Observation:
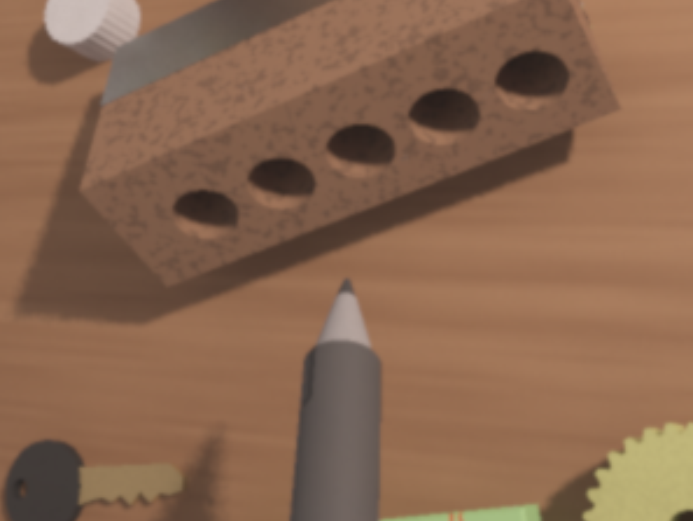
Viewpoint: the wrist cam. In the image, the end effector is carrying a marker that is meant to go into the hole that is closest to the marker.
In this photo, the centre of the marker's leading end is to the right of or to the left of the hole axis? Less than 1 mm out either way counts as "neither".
left
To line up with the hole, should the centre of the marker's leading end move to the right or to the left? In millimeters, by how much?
right, 3.2 mm
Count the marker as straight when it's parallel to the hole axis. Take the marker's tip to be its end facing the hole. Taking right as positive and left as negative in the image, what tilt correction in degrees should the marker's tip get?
-4°
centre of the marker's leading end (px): [346, 280]
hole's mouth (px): [360, 150]
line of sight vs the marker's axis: 48°
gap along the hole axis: 32.5 mm
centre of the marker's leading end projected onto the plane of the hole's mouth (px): [342, 145]
